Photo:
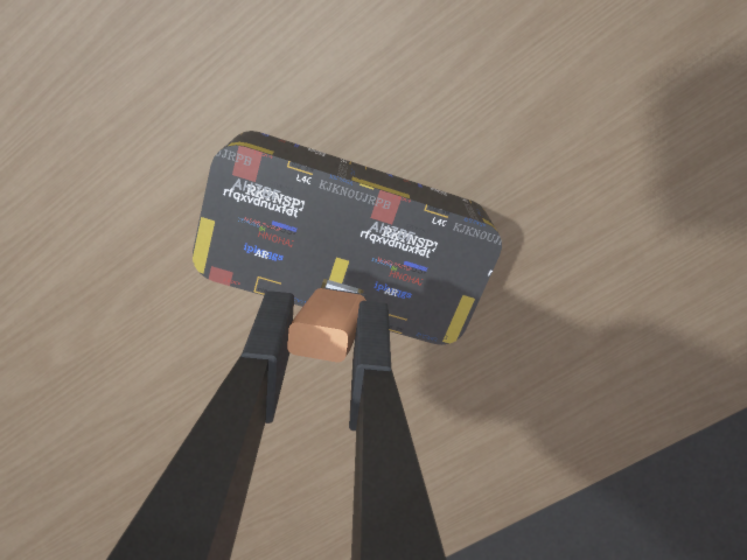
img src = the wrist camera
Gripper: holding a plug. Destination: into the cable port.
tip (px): (343, 297)
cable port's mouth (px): (341, 291)
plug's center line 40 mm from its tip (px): (319, 339)
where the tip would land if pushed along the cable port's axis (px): (345, 278)
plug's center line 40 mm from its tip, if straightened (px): (337, 358)
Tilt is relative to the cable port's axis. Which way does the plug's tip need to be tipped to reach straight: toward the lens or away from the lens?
Toward the lens, by 8°.
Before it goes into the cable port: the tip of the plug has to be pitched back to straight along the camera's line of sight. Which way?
Toward the lens
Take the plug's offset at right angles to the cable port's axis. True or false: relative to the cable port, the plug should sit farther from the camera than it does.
True
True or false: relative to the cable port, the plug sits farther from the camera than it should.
False
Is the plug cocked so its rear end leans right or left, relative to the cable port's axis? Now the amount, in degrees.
left, 9°
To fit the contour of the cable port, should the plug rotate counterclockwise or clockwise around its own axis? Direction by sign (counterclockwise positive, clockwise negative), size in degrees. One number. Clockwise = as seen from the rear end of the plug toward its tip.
-11
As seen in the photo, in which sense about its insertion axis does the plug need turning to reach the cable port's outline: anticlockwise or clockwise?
clockwise
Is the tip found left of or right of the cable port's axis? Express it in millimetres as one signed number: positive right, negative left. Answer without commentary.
+1.0
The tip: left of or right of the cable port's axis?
right
